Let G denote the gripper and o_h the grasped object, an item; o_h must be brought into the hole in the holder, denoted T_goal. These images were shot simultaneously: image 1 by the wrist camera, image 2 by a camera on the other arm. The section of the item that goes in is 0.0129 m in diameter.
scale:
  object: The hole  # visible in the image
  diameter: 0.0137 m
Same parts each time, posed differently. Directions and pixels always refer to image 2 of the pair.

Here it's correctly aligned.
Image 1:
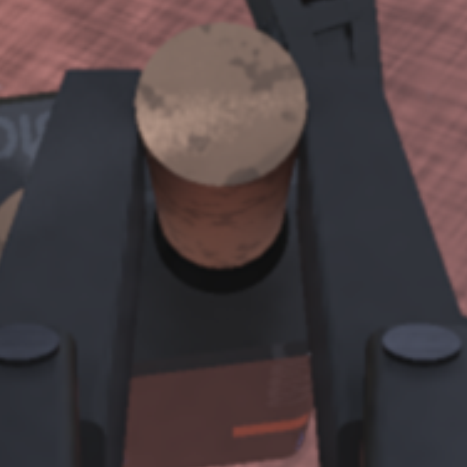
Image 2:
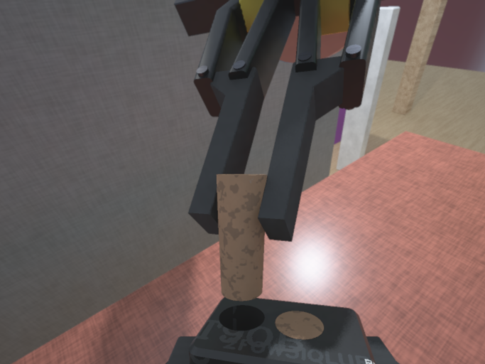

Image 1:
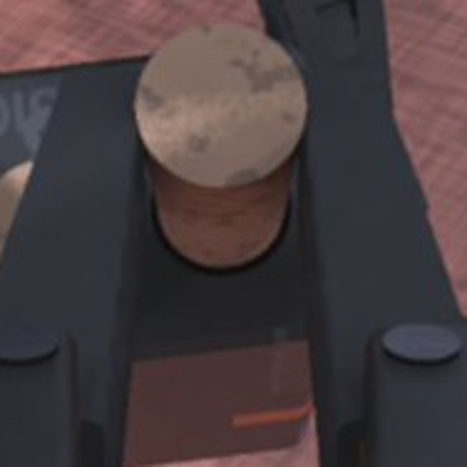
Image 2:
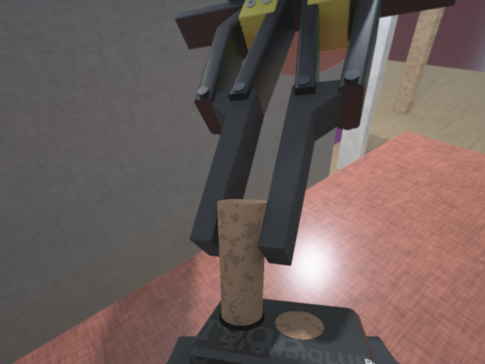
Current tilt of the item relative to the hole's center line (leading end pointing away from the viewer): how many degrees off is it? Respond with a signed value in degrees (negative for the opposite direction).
-0.2

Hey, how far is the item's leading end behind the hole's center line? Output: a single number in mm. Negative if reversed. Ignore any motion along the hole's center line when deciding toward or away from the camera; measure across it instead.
0

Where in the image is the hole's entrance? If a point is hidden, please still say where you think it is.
(241, 316)

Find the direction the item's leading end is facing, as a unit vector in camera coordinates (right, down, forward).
[-0.01, 0.99, 0.17]

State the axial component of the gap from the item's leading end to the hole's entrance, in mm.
1 mm

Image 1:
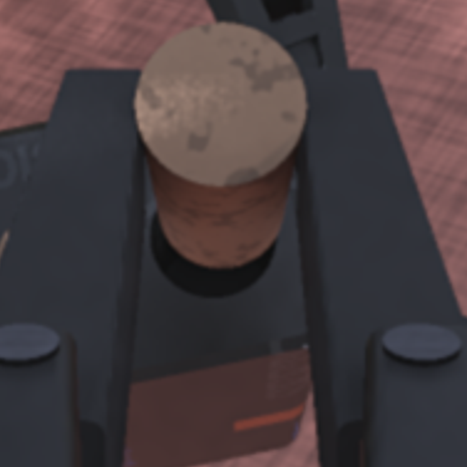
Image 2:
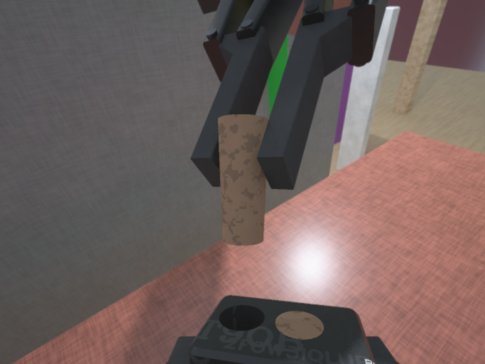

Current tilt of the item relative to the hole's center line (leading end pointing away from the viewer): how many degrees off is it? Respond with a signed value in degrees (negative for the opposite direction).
0.0

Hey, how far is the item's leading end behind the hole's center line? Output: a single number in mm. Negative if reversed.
3

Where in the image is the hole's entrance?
(241, 316)

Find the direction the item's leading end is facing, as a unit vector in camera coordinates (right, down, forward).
[-0.01, 0.99, 0.17]

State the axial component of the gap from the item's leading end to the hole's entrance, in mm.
23 mm
